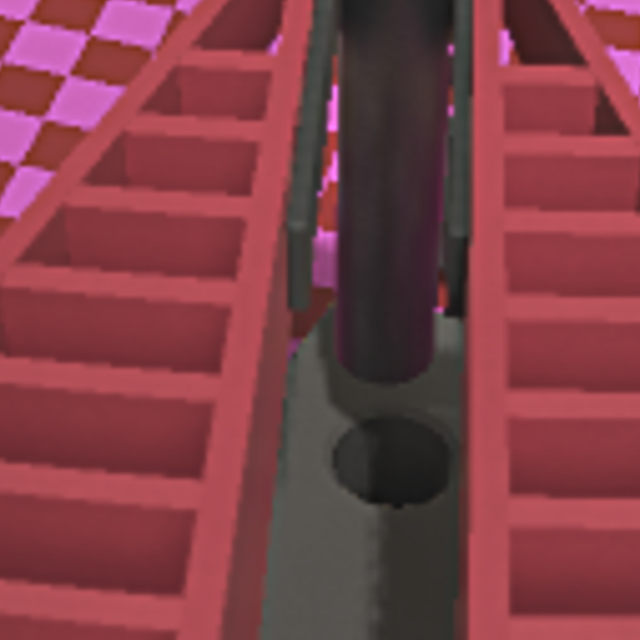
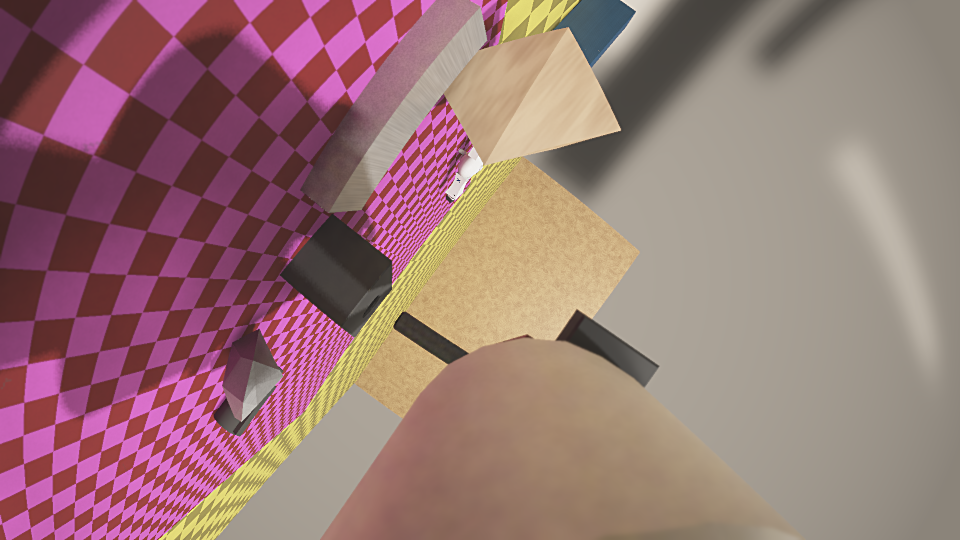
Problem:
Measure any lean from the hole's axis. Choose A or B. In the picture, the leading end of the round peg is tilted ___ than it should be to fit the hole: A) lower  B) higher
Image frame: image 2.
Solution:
A
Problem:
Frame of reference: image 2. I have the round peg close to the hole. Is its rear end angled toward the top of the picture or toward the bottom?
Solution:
Top
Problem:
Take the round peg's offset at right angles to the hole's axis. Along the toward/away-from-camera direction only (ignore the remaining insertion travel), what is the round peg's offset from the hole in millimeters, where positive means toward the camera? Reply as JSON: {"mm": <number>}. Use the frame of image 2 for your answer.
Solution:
{"mm": -1.6}
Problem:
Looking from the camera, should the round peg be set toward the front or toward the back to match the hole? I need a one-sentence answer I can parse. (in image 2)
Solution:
It should be set toward the front.
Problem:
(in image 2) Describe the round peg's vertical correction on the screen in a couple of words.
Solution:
Move it down
